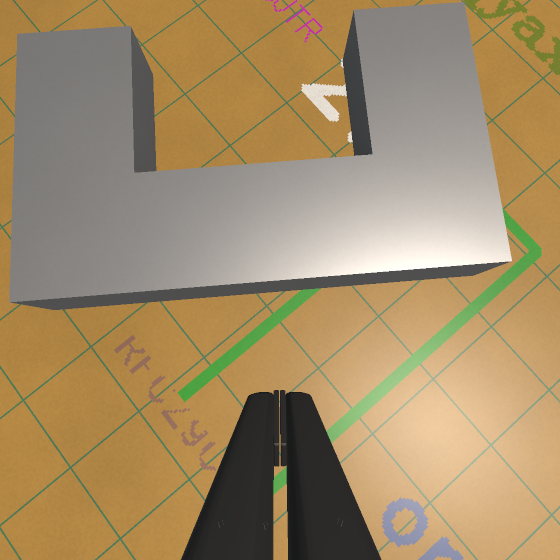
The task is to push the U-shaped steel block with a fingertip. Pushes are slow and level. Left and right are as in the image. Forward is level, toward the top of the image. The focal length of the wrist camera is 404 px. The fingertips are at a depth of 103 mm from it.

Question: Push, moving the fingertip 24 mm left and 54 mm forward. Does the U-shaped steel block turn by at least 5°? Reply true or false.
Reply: true

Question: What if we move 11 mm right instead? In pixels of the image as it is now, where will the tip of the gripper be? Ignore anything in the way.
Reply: [321, 401]

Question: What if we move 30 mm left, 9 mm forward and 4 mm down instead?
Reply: [169, 366]
